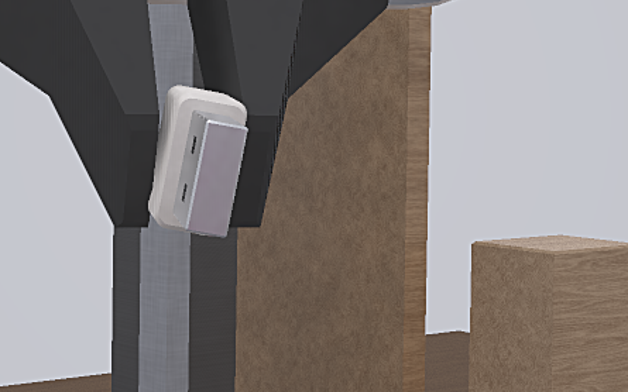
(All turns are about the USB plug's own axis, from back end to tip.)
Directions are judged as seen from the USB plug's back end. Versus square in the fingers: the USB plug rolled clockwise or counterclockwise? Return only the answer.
counterclockwise
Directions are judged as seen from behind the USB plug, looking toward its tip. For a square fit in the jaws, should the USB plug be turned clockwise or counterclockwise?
clockwise
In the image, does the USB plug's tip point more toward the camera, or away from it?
toward
